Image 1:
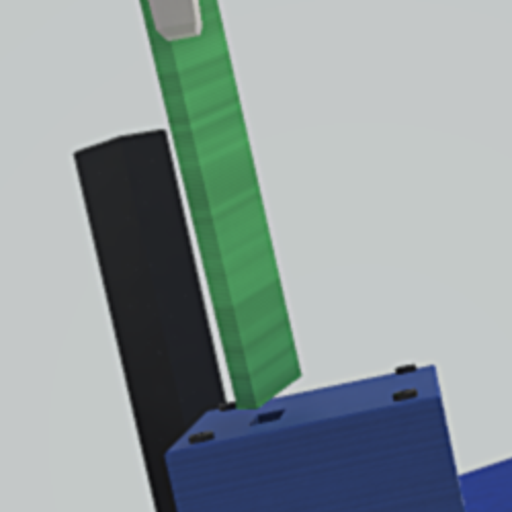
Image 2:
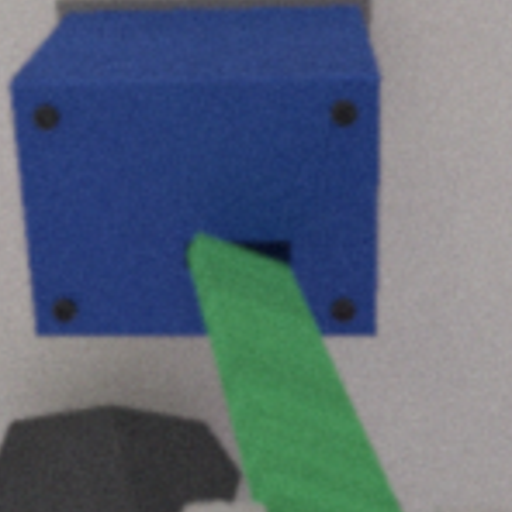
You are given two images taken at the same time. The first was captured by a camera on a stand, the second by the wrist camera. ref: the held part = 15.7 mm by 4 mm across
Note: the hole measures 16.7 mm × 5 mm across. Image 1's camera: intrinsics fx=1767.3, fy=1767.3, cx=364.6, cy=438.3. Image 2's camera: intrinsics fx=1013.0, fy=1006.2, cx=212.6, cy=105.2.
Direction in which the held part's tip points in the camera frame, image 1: [0.20, 0.93, 0.32]
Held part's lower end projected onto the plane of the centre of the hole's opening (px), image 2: (239, 248)
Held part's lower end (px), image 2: (238, 259)
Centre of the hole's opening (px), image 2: (238, 256)

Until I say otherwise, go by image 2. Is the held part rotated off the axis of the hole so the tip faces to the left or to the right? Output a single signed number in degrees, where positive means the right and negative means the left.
-12

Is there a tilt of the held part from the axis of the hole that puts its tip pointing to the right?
No

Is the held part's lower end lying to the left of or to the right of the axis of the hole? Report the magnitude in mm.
Right, 0.1 mm

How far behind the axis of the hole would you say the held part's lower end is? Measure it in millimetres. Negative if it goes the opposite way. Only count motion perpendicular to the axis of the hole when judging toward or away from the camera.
-1.4

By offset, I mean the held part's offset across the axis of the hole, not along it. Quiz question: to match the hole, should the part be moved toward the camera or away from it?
Away from it
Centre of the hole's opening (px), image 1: (267, 417)
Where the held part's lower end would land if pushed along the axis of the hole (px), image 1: (275, 415)

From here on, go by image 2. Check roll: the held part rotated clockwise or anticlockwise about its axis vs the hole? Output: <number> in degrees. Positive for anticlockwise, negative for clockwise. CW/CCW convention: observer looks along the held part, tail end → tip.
-28

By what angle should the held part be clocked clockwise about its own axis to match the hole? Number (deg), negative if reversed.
-28

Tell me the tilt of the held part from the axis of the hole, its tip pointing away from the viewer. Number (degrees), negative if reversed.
2

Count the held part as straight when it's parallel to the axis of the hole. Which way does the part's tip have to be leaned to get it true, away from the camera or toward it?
Toward
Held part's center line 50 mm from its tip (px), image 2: (314, 468)
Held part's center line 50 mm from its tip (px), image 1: (202, 101)
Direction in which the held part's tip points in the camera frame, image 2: [-0.14, -0.30, 0.94]
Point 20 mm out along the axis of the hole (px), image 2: (232, 322)
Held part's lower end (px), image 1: (270, 393)
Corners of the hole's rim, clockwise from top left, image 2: (184, 242), (291, 241), (291, 270), (185, 270)
